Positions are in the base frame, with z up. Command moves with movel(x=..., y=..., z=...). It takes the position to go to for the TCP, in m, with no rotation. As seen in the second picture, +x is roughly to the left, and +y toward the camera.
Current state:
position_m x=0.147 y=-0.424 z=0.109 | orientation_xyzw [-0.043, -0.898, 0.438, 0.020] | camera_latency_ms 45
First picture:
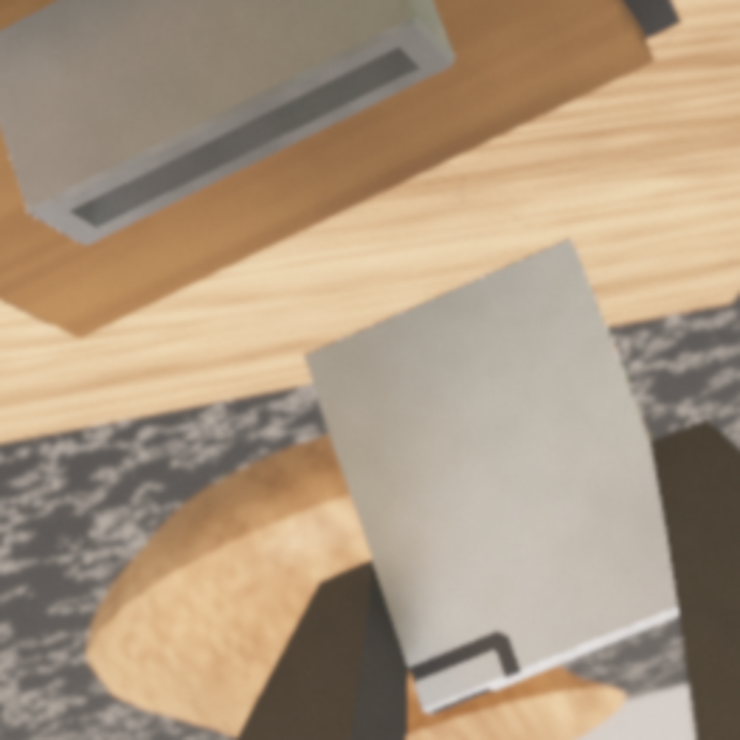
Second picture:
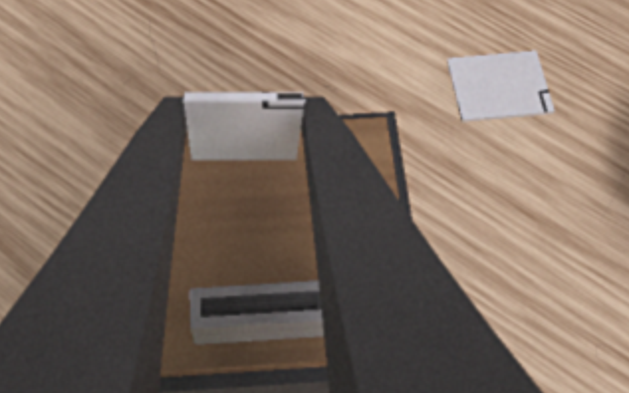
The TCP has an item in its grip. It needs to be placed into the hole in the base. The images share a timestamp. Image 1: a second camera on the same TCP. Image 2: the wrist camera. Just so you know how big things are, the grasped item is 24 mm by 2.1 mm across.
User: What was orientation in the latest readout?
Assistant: [-0.043, -0.898, 0.438, 0.020]

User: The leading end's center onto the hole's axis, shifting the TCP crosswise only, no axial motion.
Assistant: movel(x=0.146, y=-0.391, z=0.109)

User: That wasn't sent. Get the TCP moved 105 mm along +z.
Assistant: movel(x=0.147, y=-0.424, z=0.214)
